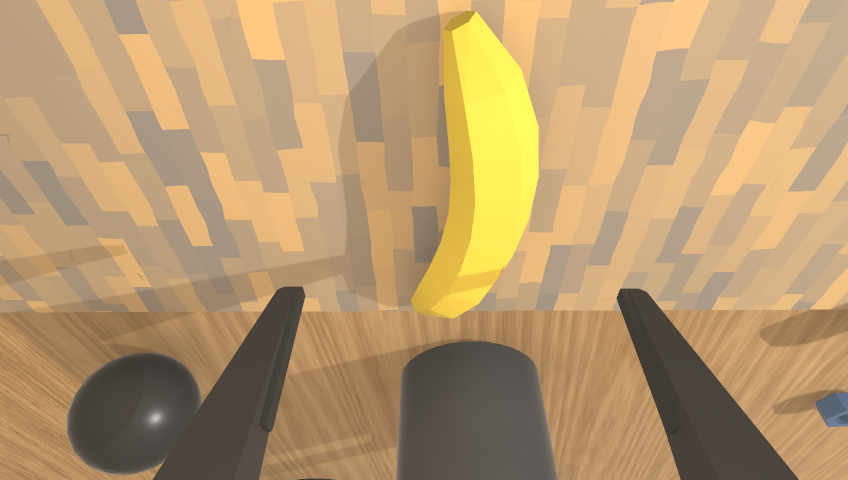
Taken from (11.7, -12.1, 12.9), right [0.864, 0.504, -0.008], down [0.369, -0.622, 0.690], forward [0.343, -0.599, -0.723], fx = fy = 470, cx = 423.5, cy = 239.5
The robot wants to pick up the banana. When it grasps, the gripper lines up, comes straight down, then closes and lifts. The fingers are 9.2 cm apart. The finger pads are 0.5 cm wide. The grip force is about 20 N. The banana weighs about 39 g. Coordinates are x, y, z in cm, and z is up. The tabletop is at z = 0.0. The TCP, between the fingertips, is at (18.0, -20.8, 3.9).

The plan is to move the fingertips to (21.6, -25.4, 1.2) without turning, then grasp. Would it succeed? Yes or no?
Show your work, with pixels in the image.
Open fingertips: (360, 329) and (578, 331)
Their height above the table: 1.2 cm
Way in: clear.
Between the pads: nothing. They close 0.8 cm to the side of it.
Answer: No
